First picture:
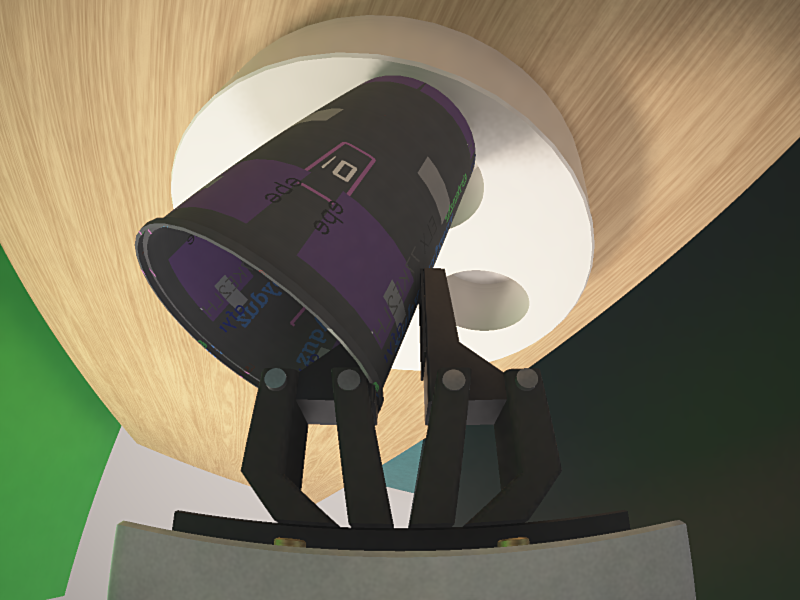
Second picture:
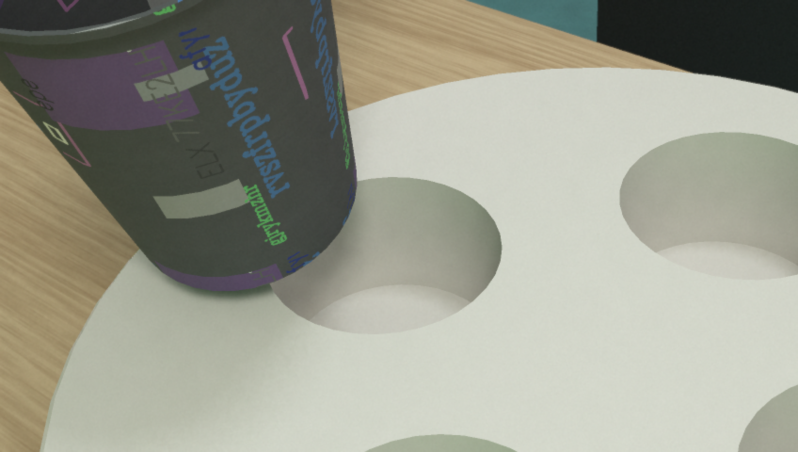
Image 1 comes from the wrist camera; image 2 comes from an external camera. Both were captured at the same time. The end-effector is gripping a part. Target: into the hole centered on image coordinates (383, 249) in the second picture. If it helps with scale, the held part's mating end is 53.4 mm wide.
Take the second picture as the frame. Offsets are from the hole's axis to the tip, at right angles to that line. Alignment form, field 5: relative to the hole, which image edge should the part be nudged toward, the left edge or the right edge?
Right edge

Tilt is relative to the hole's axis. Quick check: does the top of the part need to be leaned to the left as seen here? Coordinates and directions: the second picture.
No.

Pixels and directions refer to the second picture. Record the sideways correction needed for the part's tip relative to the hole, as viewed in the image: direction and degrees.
Left, 7°

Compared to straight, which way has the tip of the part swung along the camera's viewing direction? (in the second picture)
Away from the camera

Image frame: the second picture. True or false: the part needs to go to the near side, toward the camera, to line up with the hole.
True
